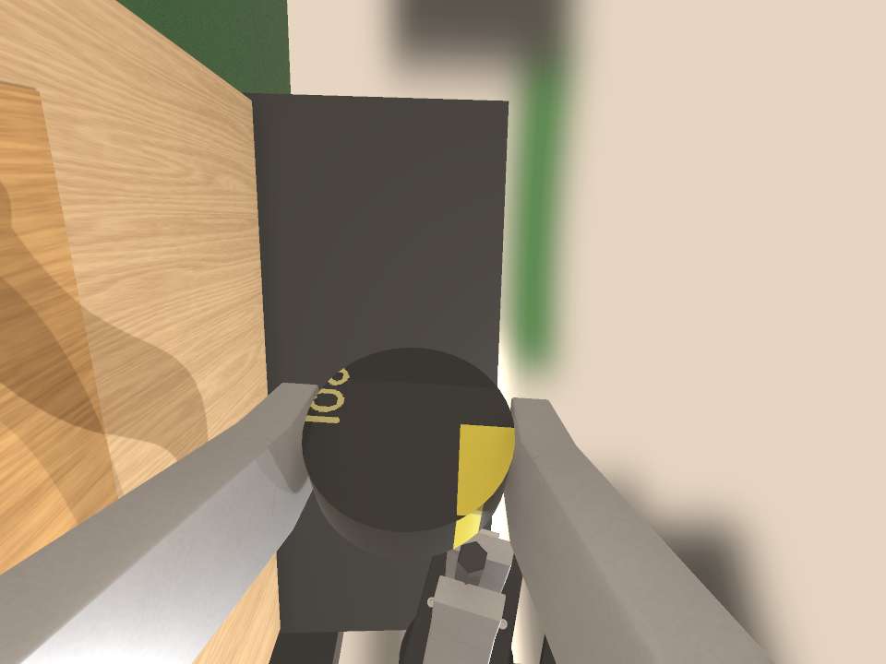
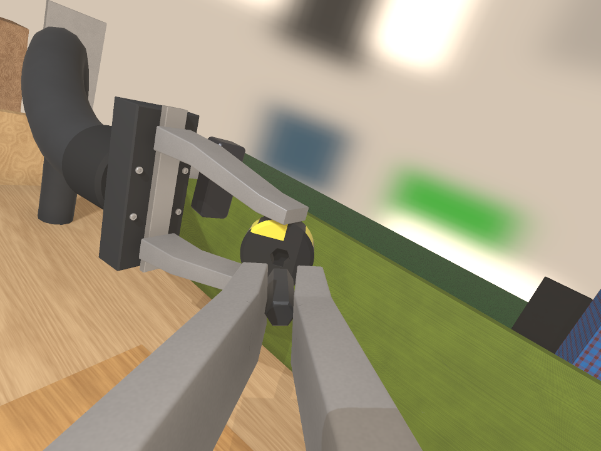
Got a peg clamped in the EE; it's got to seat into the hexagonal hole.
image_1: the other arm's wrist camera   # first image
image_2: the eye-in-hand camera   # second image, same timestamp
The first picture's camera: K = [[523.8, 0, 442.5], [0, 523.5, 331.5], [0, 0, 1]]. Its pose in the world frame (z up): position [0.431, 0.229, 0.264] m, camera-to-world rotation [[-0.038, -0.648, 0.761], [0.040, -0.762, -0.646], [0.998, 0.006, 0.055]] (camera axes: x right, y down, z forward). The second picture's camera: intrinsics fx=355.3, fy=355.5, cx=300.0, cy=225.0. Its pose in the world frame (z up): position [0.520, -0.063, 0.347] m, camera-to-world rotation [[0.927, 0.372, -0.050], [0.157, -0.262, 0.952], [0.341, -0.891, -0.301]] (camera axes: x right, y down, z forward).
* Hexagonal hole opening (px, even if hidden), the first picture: [411, 457]
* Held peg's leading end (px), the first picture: [472, 556]
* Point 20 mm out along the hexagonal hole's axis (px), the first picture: [412, 495]
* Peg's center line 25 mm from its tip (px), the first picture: [468, 574]
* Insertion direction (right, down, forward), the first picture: [0.03, -0.68, -0.74]
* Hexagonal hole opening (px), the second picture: [279, 257]
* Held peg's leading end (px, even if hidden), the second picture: [280, 278]
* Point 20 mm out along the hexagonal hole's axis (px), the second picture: [276, 271]
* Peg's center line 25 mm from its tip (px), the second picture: [280, 312]
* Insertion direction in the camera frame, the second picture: [0.04, -0.29, 0.96]
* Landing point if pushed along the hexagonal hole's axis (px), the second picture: [290, 228]
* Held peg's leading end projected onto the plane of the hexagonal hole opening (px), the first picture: [491, 456]

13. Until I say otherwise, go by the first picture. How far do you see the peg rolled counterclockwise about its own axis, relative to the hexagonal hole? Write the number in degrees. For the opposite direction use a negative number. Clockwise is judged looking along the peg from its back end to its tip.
12

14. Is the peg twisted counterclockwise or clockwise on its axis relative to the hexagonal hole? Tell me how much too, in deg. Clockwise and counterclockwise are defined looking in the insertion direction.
Counterclockwise, 12°

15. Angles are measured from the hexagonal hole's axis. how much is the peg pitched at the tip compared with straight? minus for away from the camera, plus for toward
+6°

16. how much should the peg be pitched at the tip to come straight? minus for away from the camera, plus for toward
-6°

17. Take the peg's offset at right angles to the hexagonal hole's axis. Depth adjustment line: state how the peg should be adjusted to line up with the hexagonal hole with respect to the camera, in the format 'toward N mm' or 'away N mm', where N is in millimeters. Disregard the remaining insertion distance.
toward 2.1 mm

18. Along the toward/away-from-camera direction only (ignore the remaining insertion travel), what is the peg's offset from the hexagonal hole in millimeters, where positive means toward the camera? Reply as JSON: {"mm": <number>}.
{"mm": -2.1}

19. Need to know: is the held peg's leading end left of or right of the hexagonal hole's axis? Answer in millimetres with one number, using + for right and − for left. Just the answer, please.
18.7

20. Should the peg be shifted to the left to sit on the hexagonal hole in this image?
Yes

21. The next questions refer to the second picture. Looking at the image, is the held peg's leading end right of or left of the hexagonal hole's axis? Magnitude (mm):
Right, 2.2 mm
